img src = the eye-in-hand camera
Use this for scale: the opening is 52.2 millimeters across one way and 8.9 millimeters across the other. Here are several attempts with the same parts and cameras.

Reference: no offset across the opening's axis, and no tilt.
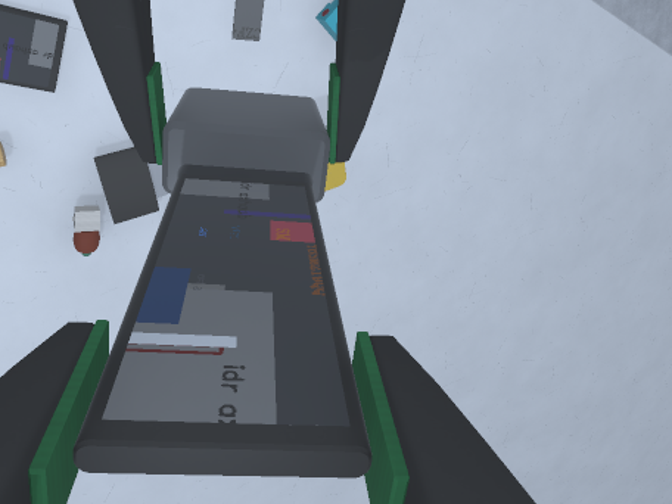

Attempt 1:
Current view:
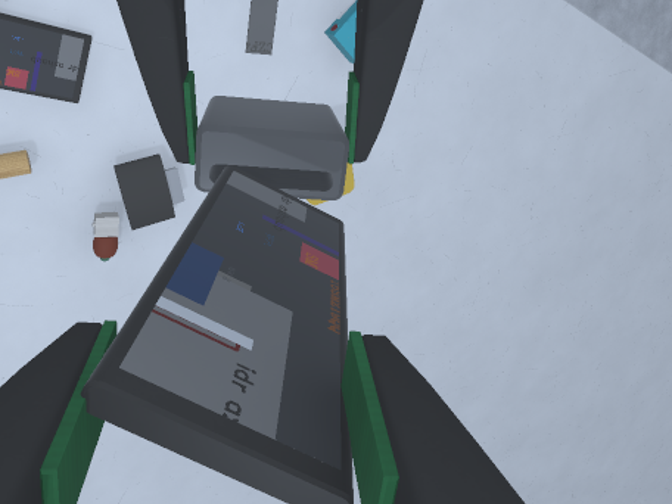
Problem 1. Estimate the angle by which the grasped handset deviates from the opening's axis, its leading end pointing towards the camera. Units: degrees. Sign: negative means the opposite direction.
-2
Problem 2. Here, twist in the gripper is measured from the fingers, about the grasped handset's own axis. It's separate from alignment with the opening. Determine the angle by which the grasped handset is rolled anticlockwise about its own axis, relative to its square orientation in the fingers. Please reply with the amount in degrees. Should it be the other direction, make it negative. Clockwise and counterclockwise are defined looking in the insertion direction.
-22
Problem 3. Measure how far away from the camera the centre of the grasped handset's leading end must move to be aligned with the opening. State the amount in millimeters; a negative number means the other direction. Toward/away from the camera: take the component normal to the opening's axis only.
-0.4
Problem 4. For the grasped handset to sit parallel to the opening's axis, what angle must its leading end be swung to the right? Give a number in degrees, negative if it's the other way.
-7
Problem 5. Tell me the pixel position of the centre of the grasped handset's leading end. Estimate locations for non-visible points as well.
[283, 200]

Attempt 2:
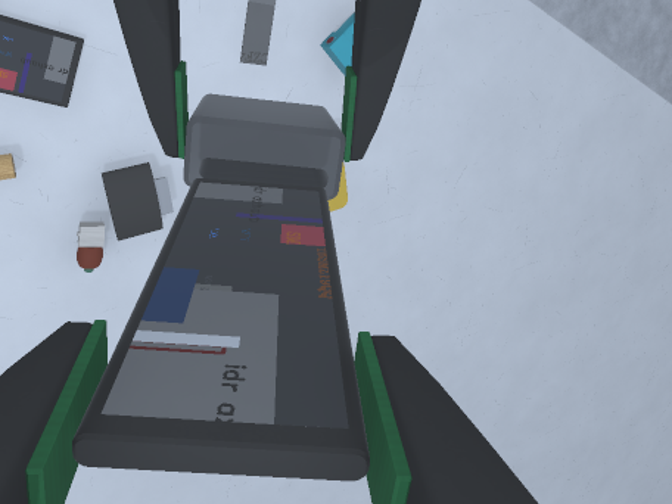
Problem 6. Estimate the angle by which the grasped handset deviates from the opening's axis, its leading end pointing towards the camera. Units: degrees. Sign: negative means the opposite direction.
3
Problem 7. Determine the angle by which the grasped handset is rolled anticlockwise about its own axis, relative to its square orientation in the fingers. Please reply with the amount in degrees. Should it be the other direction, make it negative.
0
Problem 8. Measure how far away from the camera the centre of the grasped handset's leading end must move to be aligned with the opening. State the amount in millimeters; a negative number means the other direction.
-1.8
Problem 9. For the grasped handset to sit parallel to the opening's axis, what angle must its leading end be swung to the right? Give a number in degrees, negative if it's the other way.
-3
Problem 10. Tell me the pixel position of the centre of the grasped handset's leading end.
[259, 191]

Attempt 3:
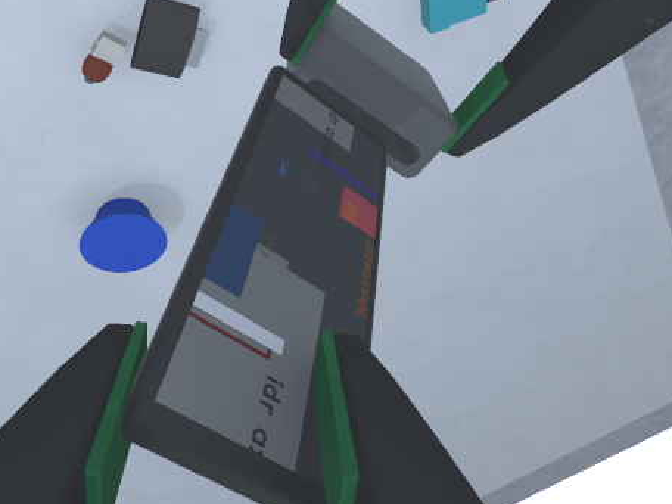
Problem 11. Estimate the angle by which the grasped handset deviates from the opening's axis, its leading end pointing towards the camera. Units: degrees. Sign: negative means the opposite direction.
10
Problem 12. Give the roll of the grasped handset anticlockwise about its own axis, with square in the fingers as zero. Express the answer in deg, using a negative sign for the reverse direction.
-30
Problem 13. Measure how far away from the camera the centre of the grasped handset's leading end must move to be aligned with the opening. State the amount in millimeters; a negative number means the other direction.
10.9
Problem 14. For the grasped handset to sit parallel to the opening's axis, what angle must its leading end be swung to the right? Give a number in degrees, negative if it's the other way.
-10
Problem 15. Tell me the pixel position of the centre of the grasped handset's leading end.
[330, 111]

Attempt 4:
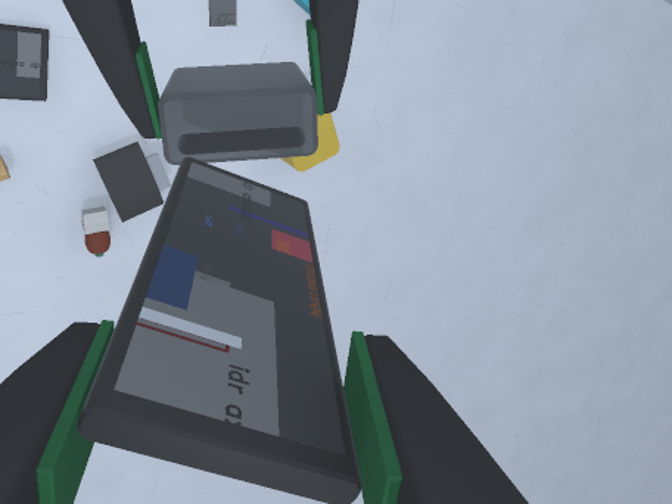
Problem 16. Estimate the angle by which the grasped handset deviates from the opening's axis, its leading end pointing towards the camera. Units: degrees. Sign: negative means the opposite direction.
0
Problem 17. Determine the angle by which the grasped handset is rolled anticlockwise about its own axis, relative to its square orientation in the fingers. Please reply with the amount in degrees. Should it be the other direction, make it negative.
-18
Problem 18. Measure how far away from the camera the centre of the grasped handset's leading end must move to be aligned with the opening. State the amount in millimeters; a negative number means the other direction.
-10.4
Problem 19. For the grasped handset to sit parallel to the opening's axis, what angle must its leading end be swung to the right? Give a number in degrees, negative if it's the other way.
-3
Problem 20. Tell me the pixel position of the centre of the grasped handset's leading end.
[245, 186]

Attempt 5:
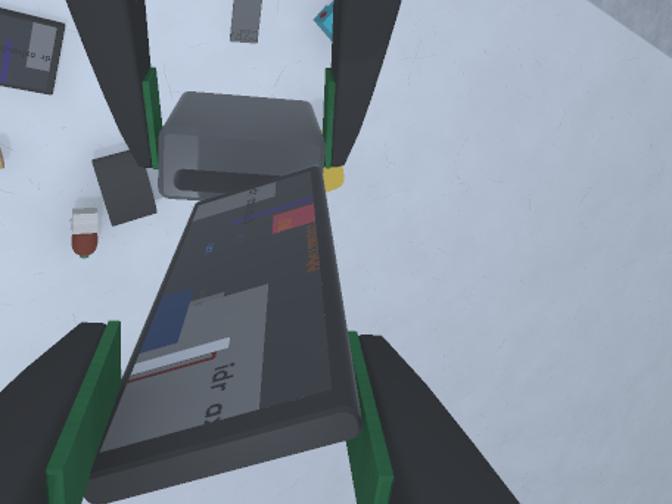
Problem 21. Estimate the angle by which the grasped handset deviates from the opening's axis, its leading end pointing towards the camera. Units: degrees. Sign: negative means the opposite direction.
-1
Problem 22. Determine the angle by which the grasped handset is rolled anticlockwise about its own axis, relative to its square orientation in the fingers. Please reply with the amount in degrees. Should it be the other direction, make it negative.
23
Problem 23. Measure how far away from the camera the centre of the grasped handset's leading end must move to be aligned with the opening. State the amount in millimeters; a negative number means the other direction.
0.0
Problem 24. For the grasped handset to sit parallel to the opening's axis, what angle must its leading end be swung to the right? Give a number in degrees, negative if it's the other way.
-3
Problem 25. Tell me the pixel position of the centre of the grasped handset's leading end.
[258, 192]

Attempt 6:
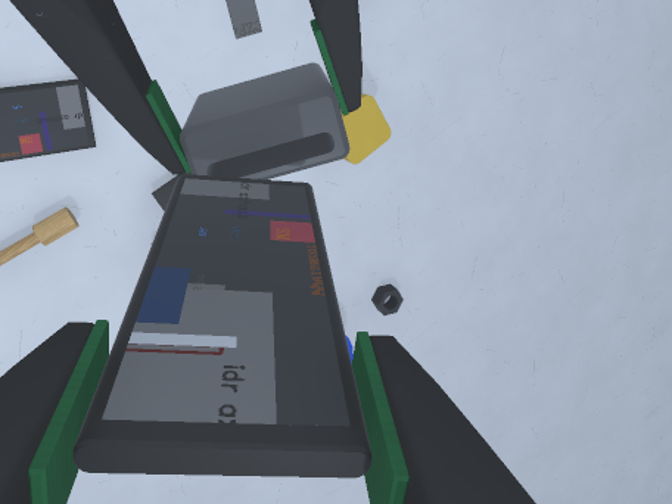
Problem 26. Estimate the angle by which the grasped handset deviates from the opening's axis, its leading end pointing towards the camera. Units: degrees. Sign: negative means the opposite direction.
0
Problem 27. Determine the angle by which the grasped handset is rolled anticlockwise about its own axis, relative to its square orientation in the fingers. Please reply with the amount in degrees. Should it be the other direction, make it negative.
0
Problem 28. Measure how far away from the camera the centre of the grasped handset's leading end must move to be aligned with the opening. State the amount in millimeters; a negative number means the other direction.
-6.4
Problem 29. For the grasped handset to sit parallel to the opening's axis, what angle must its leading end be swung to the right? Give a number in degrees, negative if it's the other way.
0
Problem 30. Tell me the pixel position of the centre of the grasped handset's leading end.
[245, 186]

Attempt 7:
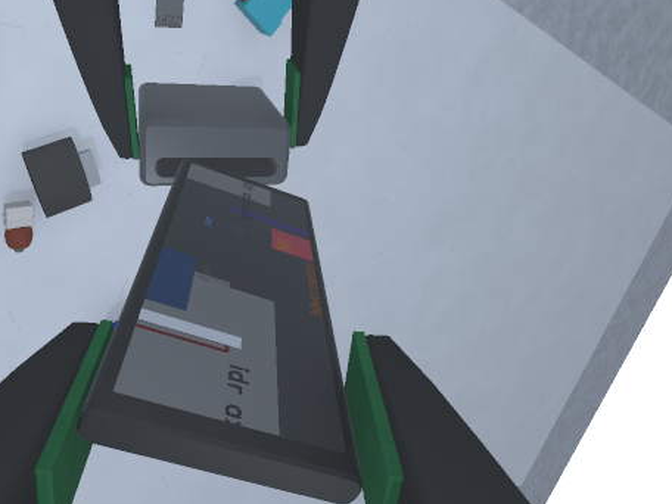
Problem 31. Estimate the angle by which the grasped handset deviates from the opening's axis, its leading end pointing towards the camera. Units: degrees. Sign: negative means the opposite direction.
-6
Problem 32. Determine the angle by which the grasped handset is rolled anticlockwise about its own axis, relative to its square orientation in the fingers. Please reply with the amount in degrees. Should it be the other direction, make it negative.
-17
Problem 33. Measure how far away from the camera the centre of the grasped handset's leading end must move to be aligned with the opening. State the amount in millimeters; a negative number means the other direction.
3.1
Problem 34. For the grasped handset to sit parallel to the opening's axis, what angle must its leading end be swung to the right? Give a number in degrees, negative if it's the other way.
-10
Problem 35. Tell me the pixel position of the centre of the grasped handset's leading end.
[245, 186]
